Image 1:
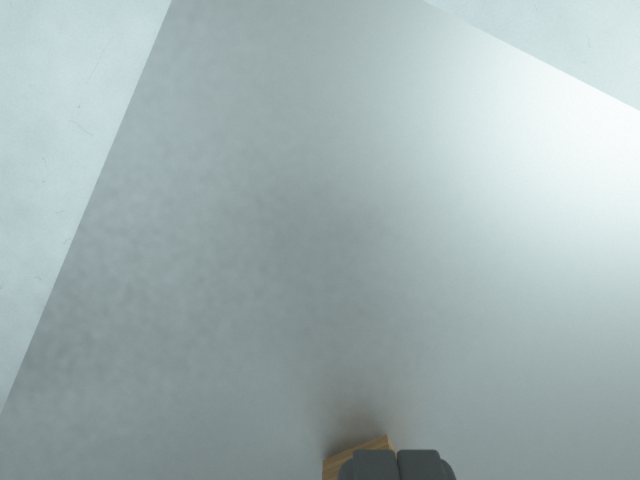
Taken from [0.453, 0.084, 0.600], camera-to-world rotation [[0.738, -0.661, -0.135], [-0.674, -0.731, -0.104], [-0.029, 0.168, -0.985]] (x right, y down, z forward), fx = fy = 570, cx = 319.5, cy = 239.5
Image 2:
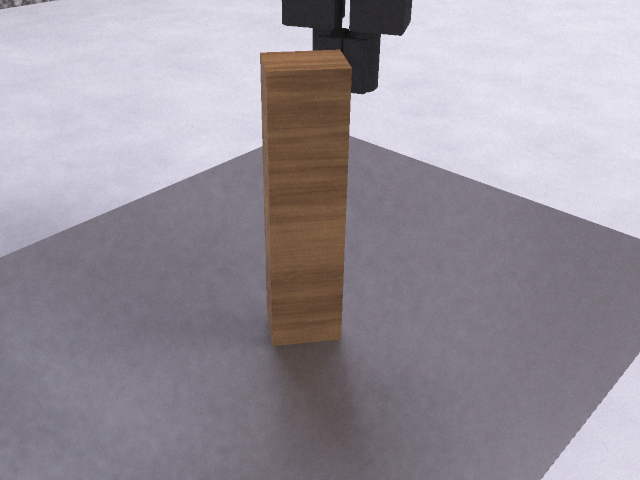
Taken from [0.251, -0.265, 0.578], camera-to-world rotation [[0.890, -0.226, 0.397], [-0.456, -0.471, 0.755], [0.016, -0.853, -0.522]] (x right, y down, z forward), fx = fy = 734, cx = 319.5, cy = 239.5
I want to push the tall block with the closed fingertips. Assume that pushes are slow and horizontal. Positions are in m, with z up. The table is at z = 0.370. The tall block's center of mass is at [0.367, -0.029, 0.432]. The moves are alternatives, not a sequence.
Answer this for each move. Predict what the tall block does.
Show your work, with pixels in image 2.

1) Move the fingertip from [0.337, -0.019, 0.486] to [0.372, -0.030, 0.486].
Center of mass: [303, 208]
Path: [217, 83] to [318, 79]
The push is 0.116 m up, and the edge of the base is 0.015 m past the center of mass.
Tipping takes table friction over about 0.1, and most tables have more.
Answer: It starts to tip over.

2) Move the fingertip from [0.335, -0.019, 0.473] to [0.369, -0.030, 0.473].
Center of mass: [303, 208]
Path: [214, 118] to [310, 114]
The push is 0.103 m up, and the edge of the base is 0.015 m past the center of mass.
Tipping takes table friction over about 0.1, and most tables have more.
Answer: It starts to tip over.
